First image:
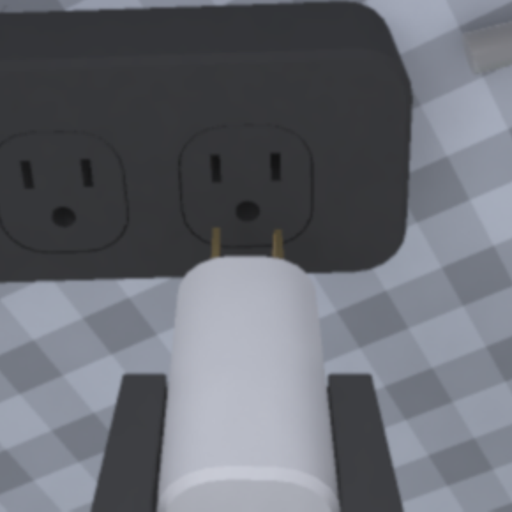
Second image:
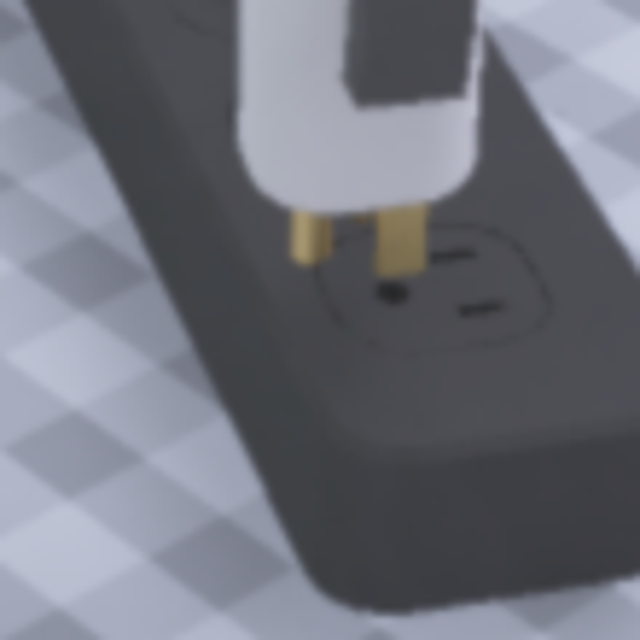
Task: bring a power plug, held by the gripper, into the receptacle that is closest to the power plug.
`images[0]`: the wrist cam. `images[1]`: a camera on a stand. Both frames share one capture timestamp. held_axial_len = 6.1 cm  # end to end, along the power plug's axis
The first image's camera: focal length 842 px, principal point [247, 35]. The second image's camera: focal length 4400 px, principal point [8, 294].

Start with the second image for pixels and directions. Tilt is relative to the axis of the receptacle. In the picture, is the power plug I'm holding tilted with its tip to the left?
No

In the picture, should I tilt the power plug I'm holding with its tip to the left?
Yes

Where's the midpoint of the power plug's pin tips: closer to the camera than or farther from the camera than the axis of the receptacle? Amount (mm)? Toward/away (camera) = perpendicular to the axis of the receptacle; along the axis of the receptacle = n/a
Closer, 4 mm
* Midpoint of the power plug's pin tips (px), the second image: [351, 250]
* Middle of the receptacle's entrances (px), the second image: [432, 286]
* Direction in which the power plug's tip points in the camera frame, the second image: [0.01, 0.79, 0.61]
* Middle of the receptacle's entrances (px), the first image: [246, 188]
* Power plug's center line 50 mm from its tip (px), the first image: [247, 473]
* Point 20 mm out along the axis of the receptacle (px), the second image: [444, 168]
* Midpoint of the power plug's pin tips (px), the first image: [246, 258]
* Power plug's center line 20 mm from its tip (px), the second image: [356, 131]
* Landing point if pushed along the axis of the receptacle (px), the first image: [246, 235]

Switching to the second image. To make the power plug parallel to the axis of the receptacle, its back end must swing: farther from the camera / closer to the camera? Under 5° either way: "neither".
neither
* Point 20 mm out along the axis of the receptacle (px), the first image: [246, 247]
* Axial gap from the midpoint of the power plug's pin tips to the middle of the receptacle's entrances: 8 mm

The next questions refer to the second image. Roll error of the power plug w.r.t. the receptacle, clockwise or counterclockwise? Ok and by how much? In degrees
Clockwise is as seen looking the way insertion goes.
Clockwise, 4°
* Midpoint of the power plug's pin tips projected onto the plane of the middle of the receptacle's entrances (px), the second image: [347, 296]
